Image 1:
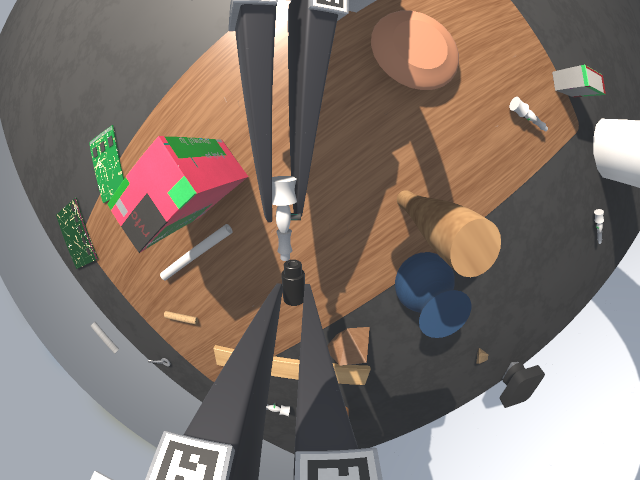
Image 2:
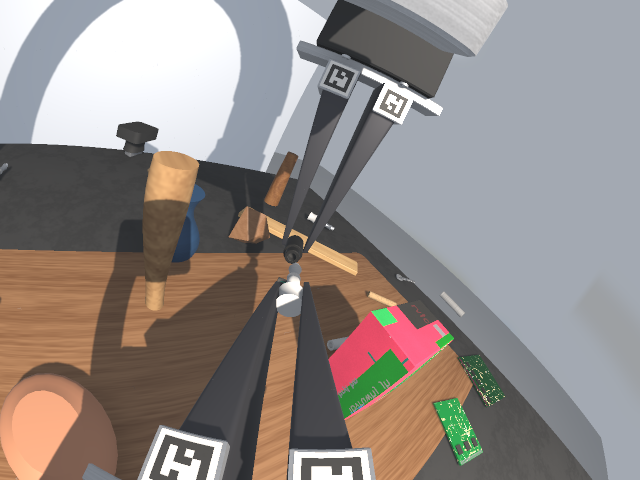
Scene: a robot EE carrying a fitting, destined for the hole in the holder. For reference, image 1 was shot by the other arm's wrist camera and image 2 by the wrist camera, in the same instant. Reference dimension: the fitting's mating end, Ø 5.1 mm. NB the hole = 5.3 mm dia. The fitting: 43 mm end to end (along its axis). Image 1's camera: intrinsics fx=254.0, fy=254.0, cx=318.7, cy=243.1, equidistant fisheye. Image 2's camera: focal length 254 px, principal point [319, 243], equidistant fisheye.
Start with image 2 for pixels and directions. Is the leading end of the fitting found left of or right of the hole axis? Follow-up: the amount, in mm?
3.3 mm right
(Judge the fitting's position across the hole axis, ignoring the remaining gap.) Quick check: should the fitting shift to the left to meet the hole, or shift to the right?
It should shift to the left.
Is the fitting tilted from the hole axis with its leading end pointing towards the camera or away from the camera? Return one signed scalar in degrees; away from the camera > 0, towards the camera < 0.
0
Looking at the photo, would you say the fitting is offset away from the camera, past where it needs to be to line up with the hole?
Yes
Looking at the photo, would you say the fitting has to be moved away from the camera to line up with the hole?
No
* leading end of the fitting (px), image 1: [285, 258]
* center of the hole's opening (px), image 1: [292, 263]
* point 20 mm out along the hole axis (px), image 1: [291, 228]
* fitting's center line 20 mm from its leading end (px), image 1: [283, 224]
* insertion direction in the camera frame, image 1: [-0.02, 0.89, 0.45]
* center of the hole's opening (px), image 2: [292, 257]
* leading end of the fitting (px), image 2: [295, 266]
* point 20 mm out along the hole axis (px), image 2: [288, 272]
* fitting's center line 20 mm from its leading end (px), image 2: [293, 281]
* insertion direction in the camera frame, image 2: [-0.01, -0.36, 0.93]
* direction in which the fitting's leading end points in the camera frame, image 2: [-0.01, -0.36, 0.93]
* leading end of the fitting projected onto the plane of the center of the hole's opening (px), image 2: [295, 266]
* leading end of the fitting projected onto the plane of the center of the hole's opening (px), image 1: [285, 258]
